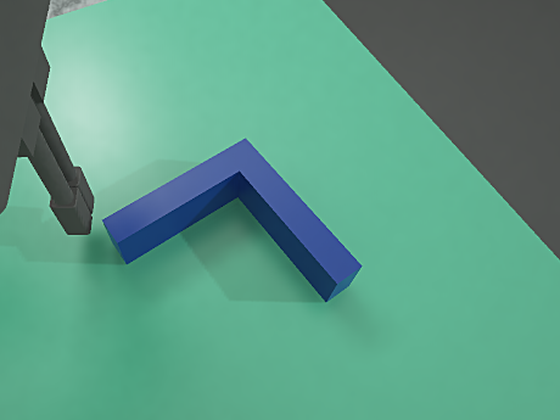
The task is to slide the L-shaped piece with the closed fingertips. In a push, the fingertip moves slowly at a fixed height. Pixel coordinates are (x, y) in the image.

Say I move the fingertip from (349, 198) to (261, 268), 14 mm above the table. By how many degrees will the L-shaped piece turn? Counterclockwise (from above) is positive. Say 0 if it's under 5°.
-37
